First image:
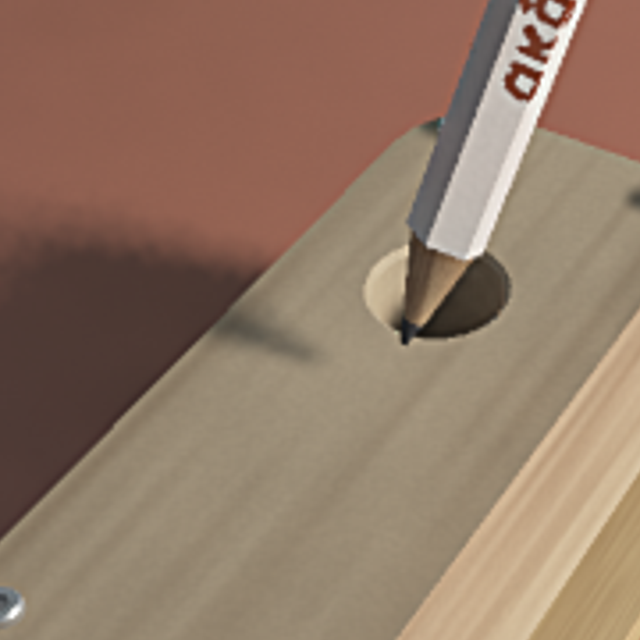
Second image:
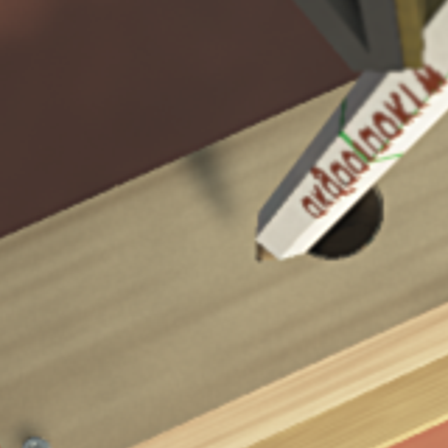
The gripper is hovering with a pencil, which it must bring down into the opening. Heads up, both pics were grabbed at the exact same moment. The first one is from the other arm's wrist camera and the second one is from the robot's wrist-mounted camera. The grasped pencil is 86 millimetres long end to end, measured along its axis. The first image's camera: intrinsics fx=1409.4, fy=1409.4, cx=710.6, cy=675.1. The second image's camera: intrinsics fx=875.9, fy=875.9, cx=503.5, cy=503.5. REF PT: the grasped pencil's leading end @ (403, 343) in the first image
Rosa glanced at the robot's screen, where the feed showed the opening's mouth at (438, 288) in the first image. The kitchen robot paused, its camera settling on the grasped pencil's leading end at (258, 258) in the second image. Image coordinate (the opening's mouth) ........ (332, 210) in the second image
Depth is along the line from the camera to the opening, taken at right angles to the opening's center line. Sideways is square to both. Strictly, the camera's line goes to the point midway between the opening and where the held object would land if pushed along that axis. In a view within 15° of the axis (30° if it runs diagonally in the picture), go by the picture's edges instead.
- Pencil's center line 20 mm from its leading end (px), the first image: (473, 165)
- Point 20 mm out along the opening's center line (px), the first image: (417, 130)
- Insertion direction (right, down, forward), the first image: [-0.06, 0.55, 0.83]
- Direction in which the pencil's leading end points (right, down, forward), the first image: [-0.45, 0.72, 0.53]
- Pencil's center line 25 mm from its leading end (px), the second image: (310, 198)
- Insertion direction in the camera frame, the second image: [0.00, 0.09, 1.00]
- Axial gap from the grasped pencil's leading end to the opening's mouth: 4.7 mm
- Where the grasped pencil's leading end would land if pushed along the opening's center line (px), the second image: (267, 269)
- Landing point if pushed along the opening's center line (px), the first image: (409, 376)
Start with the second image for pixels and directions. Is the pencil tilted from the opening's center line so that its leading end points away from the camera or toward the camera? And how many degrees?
Away, 18°
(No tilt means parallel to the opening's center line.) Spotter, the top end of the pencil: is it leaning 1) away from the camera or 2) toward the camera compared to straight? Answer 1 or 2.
2
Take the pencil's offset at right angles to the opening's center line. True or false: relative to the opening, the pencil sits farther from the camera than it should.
False
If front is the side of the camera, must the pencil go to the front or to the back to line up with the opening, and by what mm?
To the back, 2.9 mm.
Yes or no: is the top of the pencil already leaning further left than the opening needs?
no
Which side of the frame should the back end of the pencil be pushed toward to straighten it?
Left
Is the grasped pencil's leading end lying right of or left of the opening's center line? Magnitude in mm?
Left, 13.5 mm
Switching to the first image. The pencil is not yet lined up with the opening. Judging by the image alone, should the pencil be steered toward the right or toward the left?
Toward the right
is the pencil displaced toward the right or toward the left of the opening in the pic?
toward the left
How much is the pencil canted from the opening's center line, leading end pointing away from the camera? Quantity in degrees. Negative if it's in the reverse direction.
-14
